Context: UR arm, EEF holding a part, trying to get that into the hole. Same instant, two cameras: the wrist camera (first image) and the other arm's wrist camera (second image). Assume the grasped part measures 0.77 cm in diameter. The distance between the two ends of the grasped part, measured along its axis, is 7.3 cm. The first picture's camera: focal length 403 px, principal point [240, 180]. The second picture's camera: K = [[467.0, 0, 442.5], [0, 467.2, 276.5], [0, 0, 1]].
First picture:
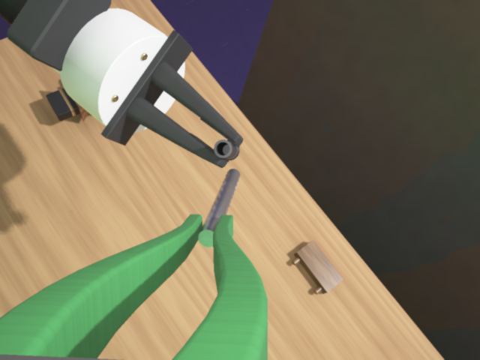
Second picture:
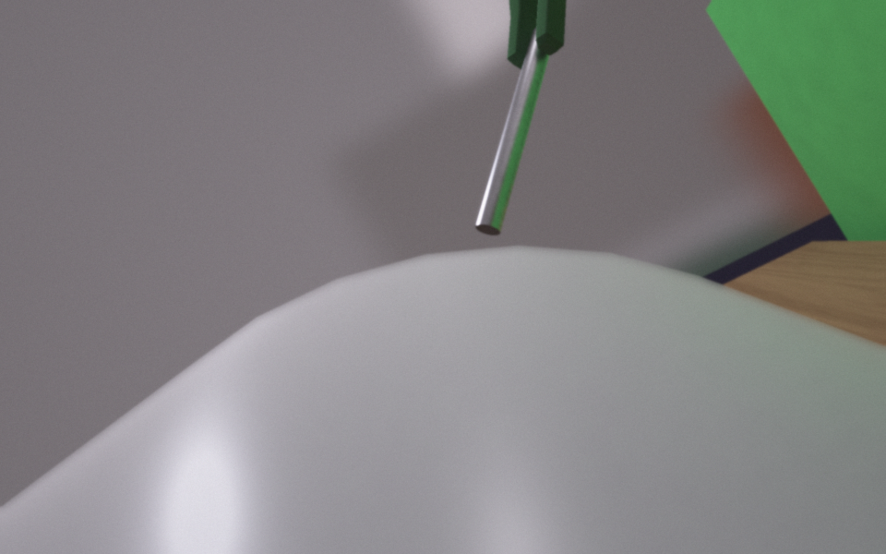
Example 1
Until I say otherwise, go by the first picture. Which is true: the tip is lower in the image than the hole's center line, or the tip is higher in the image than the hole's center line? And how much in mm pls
Lower, 15.1 mm
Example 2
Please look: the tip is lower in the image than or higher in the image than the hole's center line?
Lower
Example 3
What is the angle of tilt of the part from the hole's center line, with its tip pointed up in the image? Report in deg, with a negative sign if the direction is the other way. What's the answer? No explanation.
+18
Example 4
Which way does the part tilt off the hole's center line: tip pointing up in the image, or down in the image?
Up
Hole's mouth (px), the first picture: [223, 148]
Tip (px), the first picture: [233, 175]
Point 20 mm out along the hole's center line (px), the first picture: [218, 147]
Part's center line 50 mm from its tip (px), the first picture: [218, 213]
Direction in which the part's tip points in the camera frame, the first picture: [0.12, -0.35, 0.93]
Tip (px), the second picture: [487, 229]
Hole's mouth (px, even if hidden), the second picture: [463, 260]
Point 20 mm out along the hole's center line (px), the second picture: [463, 187]
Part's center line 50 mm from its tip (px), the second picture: [527, 91]
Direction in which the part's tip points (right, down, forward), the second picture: [-0.28, 0.93, -0.25]
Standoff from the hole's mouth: 11.5 mm
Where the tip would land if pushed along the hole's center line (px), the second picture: [488, 267]
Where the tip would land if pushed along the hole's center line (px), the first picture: [235, 174]
